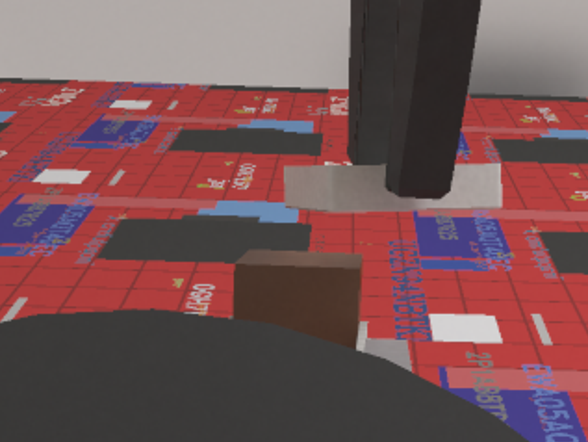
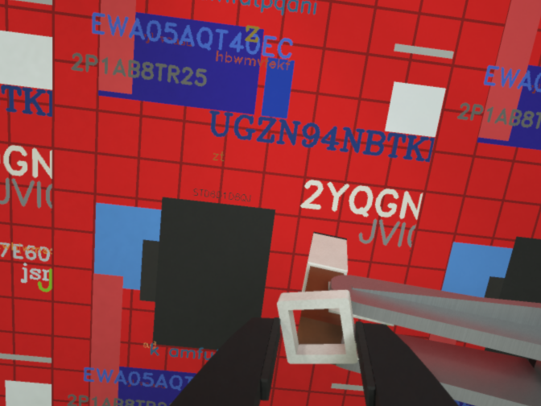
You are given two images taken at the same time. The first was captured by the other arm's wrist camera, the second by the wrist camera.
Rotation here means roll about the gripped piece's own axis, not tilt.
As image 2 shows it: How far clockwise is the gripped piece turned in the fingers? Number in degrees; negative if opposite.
-9

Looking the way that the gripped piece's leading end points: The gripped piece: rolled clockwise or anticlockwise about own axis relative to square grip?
anticlockwise

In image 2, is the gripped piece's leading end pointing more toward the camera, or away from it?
away

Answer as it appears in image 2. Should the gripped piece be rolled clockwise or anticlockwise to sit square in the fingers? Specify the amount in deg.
clockwise, 9°
